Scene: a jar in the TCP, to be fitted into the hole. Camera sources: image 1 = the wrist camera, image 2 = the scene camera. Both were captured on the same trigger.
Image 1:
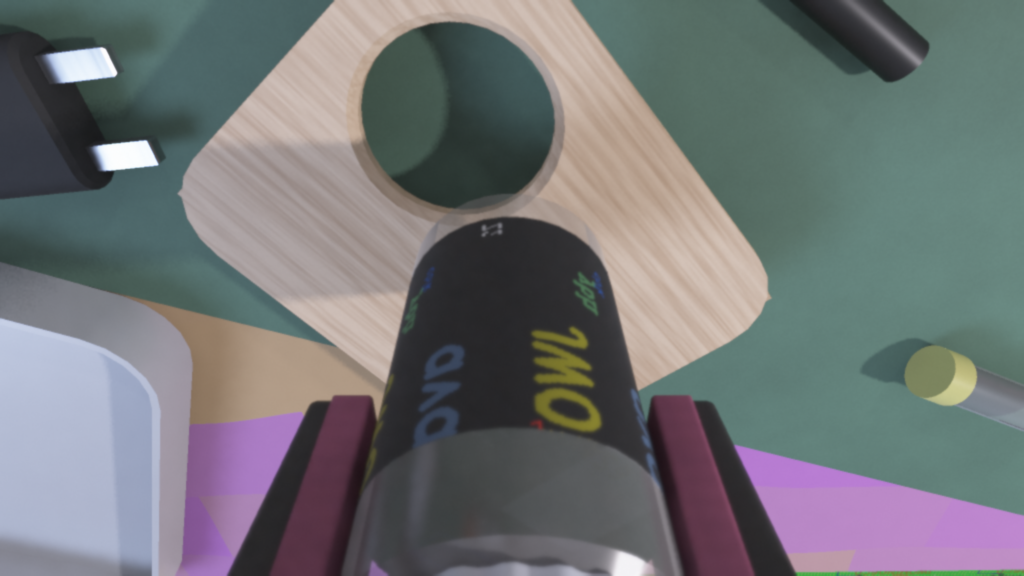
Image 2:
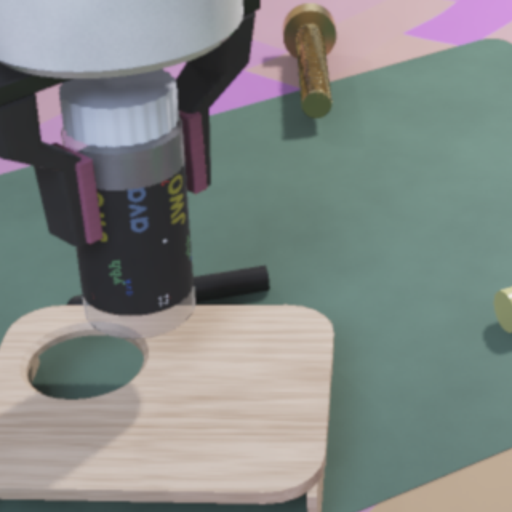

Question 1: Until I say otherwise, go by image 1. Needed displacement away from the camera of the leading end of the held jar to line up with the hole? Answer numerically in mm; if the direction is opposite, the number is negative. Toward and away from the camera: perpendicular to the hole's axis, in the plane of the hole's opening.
-18.3
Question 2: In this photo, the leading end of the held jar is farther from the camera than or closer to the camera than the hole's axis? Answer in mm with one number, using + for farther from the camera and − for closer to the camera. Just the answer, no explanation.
18.3
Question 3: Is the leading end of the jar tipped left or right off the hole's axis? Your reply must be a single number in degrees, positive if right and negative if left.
-2
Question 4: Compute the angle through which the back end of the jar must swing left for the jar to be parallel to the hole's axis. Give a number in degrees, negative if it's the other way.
2
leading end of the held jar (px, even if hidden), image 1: (510, 274)
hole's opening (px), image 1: (455, 130)
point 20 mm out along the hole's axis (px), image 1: (443, 169)
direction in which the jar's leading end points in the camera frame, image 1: [-0.01, -0.58, 0.82]
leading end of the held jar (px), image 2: (140, 311)
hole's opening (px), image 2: (84, 359)
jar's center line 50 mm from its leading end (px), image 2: (127, 180)
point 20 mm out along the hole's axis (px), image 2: (76, 313)
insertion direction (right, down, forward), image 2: [0.07, 0.82, 0.57]
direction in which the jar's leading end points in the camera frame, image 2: [0.04, 0.83, 0.55]
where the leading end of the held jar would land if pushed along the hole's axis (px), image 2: (148, 366)
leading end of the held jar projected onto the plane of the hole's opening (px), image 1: (514, 218)
